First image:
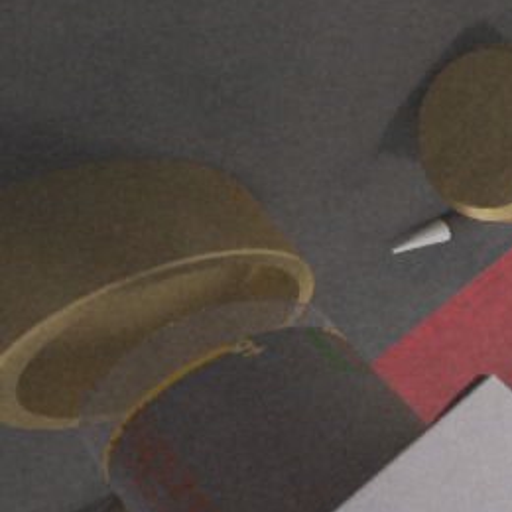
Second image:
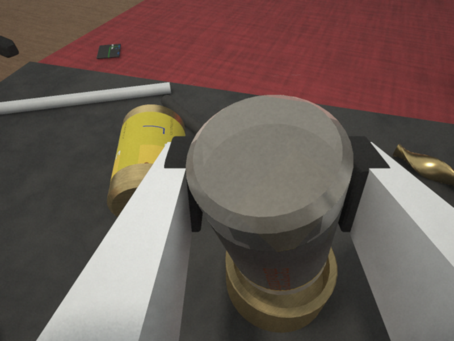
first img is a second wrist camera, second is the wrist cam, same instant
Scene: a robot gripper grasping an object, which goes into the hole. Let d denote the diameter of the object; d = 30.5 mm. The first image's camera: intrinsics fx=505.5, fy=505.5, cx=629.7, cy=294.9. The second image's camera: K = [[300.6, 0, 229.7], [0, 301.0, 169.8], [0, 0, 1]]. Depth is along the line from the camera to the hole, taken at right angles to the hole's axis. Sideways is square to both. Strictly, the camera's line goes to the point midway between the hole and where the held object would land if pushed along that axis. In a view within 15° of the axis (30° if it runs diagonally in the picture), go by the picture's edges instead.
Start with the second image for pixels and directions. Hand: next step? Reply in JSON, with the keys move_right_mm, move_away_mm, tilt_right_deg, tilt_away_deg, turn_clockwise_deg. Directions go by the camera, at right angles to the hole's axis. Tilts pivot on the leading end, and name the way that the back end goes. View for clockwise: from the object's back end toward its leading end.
{"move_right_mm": 1.4, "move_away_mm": 0.2, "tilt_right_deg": 7, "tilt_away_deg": 13, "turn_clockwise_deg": 0}
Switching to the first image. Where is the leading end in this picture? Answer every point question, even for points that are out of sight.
(219, 371)
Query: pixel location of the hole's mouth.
(182, 340)
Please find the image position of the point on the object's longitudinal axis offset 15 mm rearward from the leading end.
(276, 442)
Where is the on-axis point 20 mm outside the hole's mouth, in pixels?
(264, 445)
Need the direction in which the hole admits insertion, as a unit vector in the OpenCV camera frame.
[-0.66, -0.75, 0.08]
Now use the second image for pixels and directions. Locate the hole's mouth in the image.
(280, 258)
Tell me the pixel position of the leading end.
(279, 247)
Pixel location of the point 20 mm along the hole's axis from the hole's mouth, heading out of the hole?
(289, 227)
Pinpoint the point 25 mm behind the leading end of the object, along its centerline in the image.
(274, 217)
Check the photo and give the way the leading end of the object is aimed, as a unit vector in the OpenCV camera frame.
[0.18, 0.53, 0.83]
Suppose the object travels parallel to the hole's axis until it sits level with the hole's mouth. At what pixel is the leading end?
(276, 257)
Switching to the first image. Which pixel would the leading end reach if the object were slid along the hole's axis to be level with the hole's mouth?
(190, 334)
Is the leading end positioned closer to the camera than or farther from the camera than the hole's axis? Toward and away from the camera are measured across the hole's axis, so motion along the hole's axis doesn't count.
Closer
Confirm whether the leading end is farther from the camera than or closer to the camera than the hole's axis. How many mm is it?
0.8 mm closer
